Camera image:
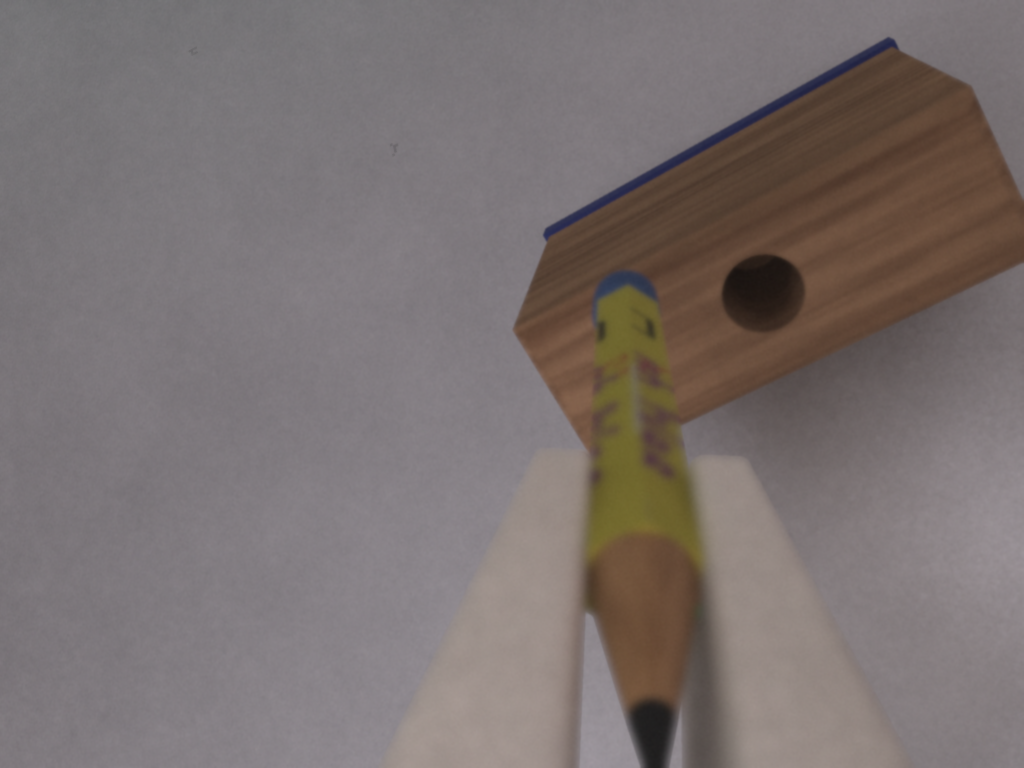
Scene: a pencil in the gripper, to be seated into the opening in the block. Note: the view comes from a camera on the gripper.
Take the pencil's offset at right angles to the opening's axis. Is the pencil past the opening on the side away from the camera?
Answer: No

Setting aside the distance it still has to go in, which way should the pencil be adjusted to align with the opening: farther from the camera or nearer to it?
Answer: Farther

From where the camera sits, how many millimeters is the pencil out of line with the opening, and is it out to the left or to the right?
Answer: 16.9 mm, to the left

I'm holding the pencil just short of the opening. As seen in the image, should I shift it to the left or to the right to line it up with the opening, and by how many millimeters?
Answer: To the right, 16.9 mm

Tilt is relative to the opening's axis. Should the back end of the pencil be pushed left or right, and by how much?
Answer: Left, 3°

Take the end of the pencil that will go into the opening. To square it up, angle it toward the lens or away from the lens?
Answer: Toward the lens

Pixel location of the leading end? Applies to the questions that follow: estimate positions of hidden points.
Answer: [625, 299]

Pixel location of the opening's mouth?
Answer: [763, 293]

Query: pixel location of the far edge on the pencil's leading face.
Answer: [627, 322]

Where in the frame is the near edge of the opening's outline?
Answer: [760, 254]

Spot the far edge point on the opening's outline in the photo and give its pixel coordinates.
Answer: [765, 332]

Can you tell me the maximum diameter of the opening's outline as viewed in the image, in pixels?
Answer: 84 px

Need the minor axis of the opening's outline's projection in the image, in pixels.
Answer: 77 px

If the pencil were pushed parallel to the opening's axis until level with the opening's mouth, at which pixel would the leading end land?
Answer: [629, 267]

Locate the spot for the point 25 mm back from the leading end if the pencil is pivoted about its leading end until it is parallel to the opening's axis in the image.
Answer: [616, 377]
